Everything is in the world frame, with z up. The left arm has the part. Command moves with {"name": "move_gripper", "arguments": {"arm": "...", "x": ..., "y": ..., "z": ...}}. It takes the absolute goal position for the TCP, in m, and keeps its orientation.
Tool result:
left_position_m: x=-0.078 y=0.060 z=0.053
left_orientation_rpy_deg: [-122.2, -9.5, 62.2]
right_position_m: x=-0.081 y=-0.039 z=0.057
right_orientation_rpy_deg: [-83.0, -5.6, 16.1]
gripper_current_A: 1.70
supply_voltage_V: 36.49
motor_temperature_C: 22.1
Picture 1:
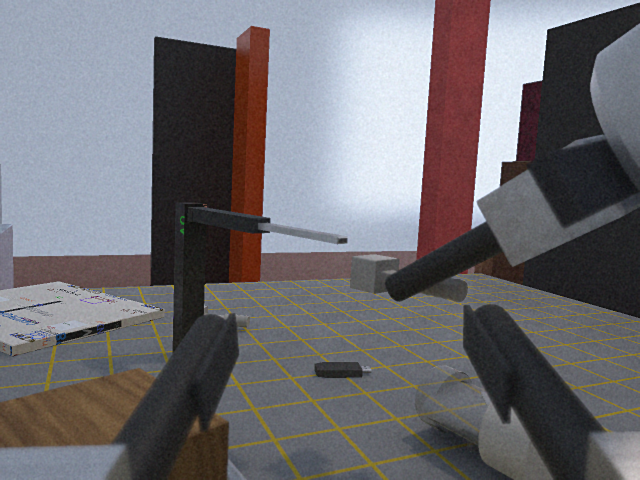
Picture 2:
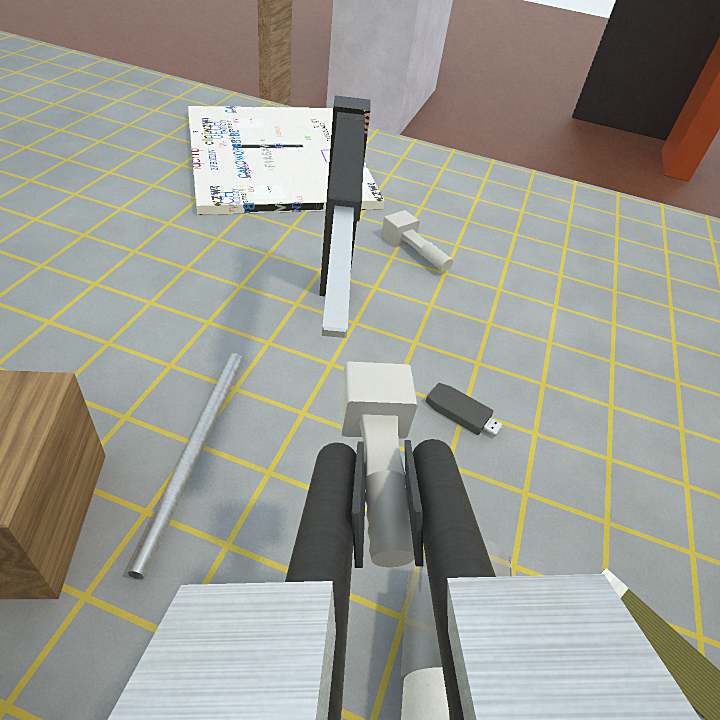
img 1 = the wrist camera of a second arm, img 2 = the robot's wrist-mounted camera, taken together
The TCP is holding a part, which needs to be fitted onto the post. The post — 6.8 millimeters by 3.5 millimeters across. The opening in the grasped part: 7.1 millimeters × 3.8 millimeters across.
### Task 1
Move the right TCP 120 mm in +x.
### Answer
{"name": "move_gripper", "arguments": {"arm": "right", "x": 0.039, "y": -0.039, "z": 0.057}}
